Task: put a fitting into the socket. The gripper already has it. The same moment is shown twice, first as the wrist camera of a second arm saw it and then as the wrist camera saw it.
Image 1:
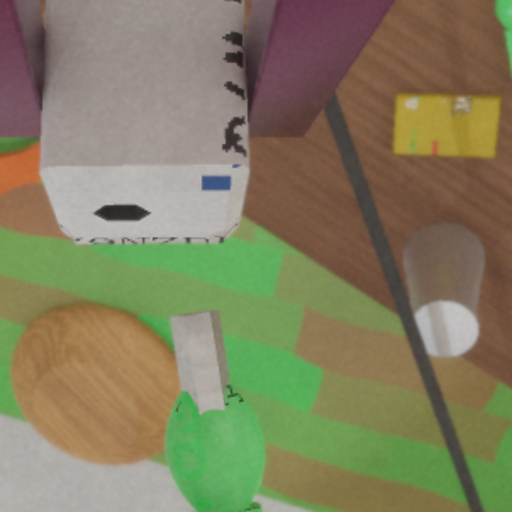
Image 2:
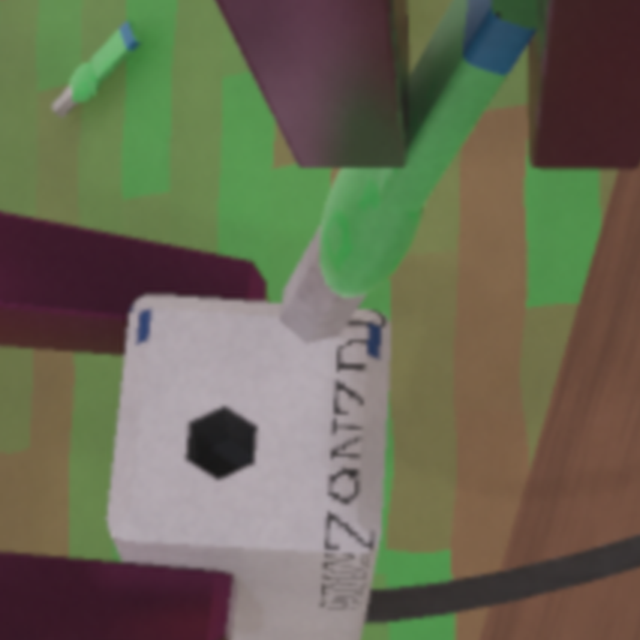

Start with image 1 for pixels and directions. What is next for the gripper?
Swing the fitting's back end 8.4° to the left and 15.5° toward the viewer, pivoting on its tip. Turn it 4.9° anticlockwise, as seen from its back end. Move the fitting 8.1 mm to the left and 6.6 mm toward the viewer. Then guide it straight in.
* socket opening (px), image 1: [122, 213]
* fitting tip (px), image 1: [194, 313]
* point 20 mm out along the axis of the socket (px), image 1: [120, 393]
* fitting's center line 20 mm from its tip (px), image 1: [221, 486]
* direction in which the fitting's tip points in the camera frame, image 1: [-0.15, -0.99, 0.03]
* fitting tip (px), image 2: [310, 314]
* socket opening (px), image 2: [221, 442]
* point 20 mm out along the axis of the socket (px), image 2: [210, 358]
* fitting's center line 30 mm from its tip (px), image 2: [442, 97]
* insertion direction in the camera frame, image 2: [-0.09, 0.35, 0.93]
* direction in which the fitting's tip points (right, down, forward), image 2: [-0.35, 0.45, 0.82]
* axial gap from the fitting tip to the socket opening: 9.9 mm
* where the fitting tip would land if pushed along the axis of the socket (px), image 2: [309, 358]
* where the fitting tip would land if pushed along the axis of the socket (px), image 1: [193, 231]
